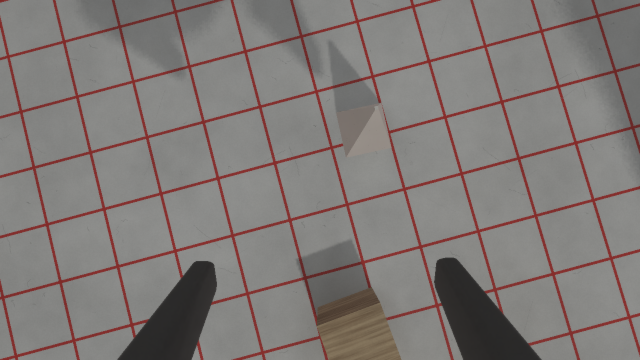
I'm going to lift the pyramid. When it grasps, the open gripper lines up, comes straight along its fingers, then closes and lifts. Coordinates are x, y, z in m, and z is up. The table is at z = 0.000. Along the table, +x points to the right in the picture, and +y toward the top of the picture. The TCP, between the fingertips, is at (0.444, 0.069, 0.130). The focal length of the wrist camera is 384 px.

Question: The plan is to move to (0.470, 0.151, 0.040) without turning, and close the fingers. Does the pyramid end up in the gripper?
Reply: Yes.

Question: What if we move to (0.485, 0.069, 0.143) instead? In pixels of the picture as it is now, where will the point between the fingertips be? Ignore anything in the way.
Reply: (449, 282)

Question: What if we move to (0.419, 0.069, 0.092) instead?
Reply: (270, 257)

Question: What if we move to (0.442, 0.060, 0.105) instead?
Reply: (318, 284)

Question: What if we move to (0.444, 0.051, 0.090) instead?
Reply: (324, 297)
